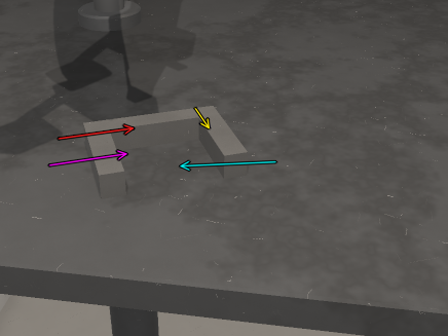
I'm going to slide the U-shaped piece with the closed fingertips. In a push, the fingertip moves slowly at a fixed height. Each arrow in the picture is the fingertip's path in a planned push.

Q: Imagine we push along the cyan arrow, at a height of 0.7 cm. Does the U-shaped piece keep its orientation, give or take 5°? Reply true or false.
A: false
